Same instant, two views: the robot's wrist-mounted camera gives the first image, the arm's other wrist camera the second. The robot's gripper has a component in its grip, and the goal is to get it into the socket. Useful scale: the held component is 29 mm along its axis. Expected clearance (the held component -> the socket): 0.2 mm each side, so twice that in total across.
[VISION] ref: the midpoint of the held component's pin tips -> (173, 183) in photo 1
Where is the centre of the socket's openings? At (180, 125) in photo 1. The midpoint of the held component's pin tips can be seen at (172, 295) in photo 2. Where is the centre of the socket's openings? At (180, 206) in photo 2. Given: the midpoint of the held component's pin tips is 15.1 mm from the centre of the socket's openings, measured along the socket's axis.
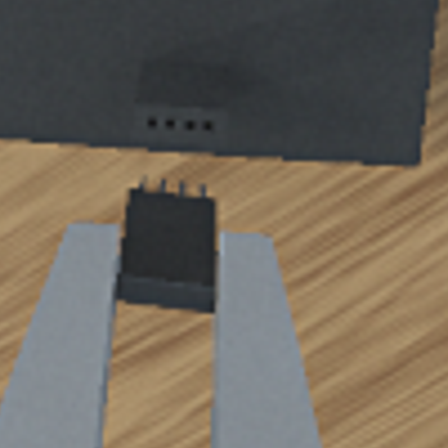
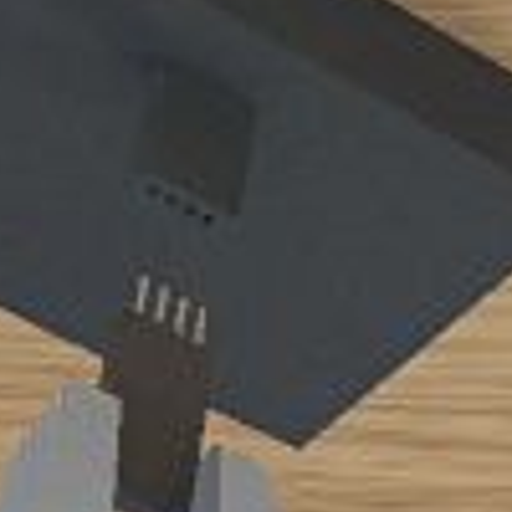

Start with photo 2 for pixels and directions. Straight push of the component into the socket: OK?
No. Tilt the component's back end 3° further from the camera, pivoting on its tip. Turn it 4° anticlockwise, as seen from its back end. Shift the component 1.2 mm to the left and 2.0 mm further from the camera. Then slide it straight in.

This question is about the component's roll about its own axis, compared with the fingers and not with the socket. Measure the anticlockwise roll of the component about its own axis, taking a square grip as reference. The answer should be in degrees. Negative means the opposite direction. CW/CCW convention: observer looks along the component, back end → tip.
-4
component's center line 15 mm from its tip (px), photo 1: (169, 237)
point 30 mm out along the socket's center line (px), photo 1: (172, 214)
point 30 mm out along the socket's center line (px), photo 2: (137, 411)
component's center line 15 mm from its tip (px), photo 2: (152, 400)
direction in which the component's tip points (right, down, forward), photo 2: [0.13, -0.61, 0.78]
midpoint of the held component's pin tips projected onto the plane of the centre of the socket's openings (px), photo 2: (193, 196)
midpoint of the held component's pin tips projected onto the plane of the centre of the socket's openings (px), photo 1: (176, 140)

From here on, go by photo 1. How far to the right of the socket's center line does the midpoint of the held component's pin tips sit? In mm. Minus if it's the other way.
-0.3

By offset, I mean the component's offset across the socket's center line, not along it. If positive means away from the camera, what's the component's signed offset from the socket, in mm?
+2.3 mm
